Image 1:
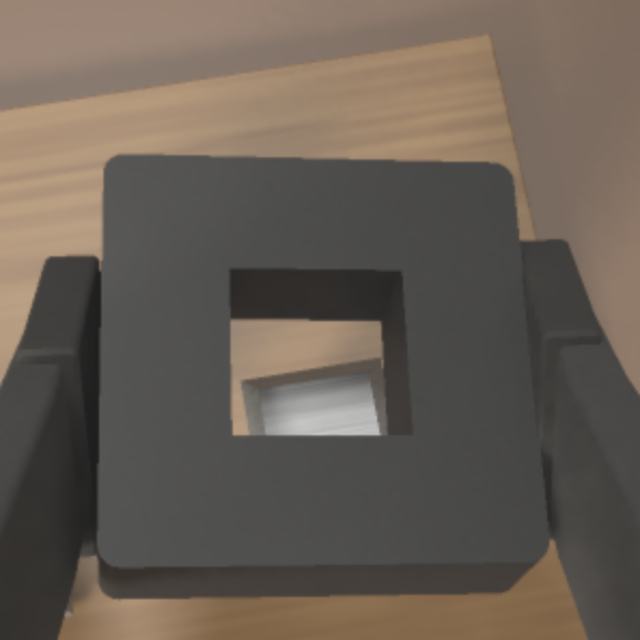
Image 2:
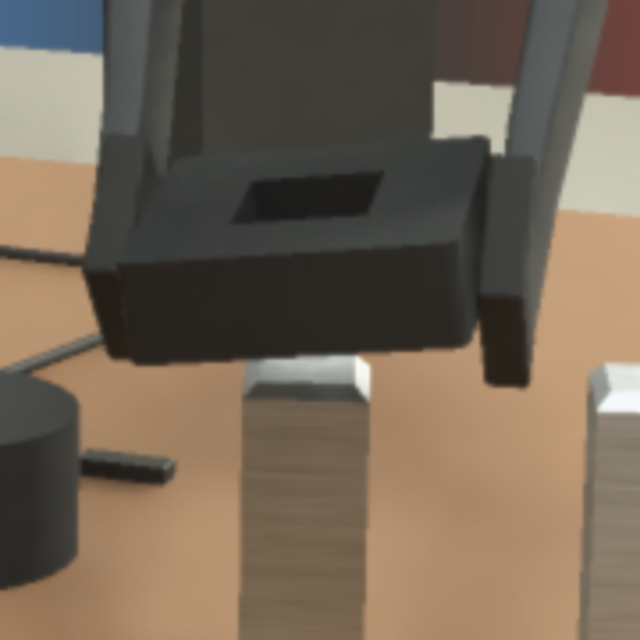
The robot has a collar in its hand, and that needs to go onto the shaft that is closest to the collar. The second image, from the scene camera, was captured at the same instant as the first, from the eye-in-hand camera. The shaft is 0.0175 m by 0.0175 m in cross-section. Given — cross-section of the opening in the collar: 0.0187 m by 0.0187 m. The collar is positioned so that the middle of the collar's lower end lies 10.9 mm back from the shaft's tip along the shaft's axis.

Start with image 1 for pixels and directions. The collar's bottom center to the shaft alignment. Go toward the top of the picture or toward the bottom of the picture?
down
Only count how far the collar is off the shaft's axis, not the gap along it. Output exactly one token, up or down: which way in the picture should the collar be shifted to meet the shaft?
down
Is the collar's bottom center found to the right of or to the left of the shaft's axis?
left
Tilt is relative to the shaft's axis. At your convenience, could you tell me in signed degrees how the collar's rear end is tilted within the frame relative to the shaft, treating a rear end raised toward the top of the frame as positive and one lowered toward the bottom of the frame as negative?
+5.5°
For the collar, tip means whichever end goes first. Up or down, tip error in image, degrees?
Down 5.5°
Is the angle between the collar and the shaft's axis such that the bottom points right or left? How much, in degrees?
left, 7.2°
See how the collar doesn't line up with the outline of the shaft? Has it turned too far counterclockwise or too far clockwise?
clockwise
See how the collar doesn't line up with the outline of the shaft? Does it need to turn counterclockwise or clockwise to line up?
counterclockwise
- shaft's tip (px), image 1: (322, 433)
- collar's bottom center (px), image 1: (303, 396)
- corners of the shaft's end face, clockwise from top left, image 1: (258, 389), (368, 371), (388, 479), (276, 498)
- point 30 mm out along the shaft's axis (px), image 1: (322, 368)
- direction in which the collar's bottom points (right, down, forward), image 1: [-0.13, 0.40, 0.91]
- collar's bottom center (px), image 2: (321, 298)
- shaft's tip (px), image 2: (307, 368)
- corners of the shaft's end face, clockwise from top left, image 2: (260, 353), (355, 356), (355, 384), (257, 381)
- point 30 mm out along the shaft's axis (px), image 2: (311, 159)
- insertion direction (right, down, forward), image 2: [0.01, 0.97, 0.22]
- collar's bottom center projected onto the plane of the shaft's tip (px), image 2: (319, 373)
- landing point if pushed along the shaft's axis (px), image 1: (305, 418)
